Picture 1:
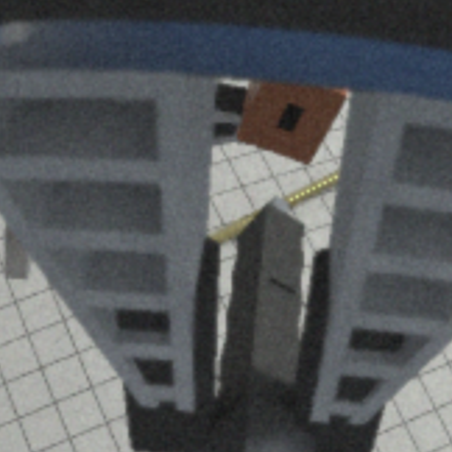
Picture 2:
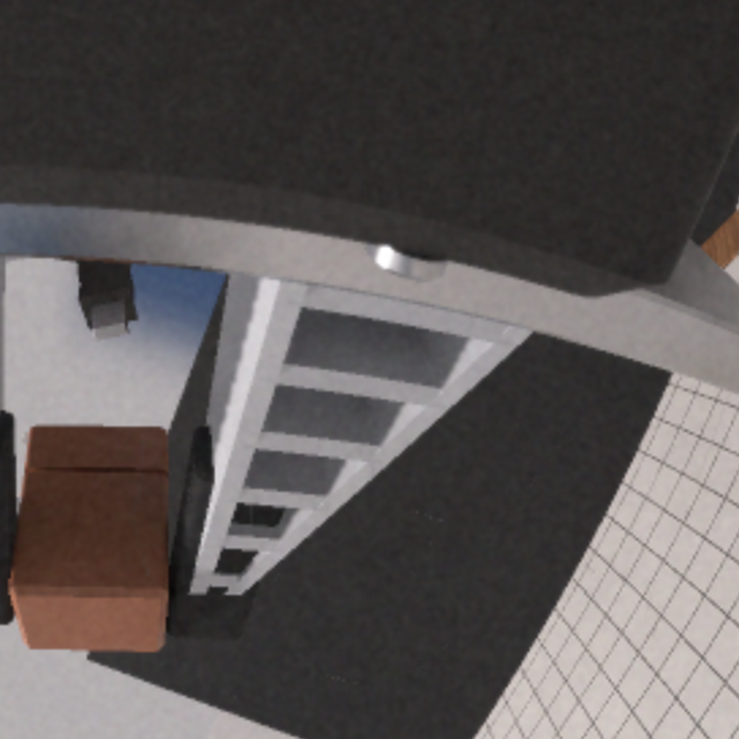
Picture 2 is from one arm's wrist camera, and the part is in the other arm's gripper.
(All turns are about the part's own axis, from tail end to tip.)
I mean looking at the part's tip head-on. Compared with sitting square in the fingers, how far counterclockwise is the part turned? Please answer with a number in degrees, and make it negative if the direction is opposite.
+30
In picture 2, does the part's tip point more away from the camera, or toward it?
Toward
